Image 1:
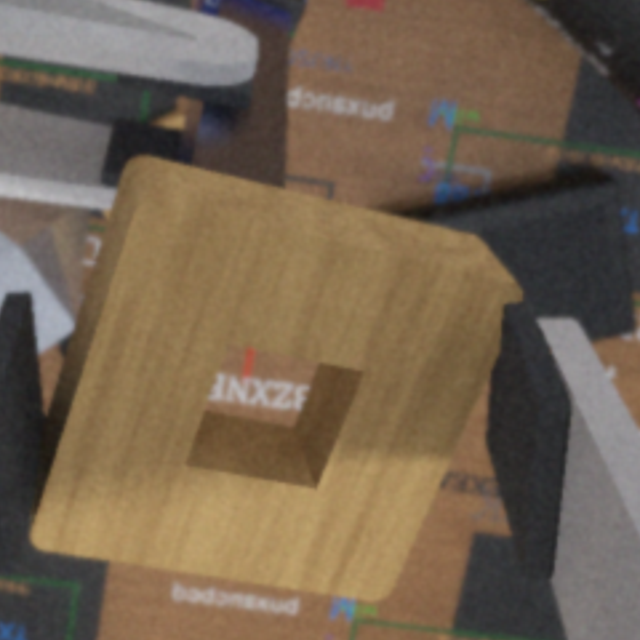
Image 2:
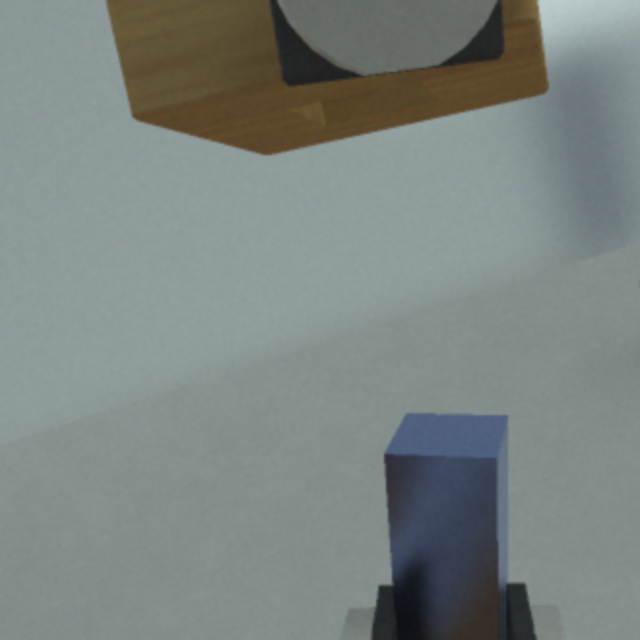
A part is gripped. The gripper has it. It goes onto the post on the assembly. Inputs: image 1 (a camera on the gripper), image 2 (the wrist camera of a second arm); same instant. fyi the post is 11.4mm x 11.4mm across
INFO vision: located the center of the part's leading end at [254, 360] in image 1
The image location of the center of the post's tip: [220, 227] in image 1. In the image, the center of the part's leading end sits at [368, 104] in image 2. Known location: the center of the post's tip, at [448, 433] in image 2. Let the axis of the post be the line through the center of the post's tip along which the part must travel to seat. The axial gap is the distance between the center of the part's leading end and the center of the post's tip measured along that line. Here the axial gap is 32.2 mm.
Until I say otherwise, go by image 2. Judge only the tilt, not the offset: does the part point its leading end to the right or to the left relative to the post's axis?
right
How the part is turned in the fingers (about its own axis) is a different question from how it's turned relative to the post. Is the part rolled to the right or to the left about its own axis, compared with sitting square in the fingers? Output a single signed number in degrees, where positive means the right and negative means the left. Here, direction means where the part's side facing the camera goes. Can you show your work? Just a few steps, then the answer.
Across its leading end, its midline runs from [208, 141] to [544, 64]
Square in the fingers, that would run from [193, 132] to [536, 77]
So it's rolled about 20° to the left
Final answer: -20
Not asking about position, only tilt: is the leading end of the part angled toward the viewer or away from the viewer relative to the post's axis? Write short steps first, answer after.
If it were straight, the part would be seen about 88° from end-on
It's seen about 100° from end-on
Its tail end leans 100 - 88 = 12° away from the viewer, so its leading end points toward the viewer
Final answer: toward
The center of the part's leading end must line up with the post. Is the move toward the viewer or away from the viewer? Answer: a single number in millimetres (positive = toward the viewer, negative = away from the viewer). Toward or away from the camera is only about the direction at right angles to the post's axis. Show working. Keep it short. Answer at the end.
Image 2: leading end at [368, 104], post at [448, 433]
Image 1: leading end at [254, 360], post at [220, 227]
Let g be the gap along the axis, d the offset away from image 2's camera, and s the offset to the right in image 2
s ≈ -6.4 mm
In image 2 it looks 31.2 mm out along the axis: 0.92 g + 0.38 d + 0.01 s = 31.2
In image 1 it looks 4.3 mm across the axis (right is positive): 1.0 d - 0.05 s = 4.3
Solving: g = 32.3 mm, d = 4.0 mm
Final answer: 4.0
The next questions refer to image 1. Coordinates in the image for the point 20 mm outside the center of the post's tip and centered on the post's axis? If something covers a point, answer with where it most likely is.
[208, 330]
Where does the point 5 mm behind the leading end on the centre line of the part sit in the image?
[264, 391]
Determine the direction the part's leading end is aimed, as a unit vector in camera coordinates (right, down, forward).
[-0.14, -0.38, 0.92]
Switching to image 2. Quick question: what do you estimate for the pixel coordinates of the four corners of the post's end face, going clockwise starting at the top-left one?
[406, 412], [508, 415], [497, 458], [383, 453]
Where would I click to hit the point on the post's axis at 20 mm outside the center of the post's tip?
[442, 240]
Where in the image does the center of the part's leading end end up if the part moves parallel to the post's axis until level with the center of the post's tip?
[388, 422]
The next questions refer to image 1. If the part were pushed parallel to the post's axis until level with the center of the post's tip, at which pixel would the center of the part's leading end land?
[264, 185]
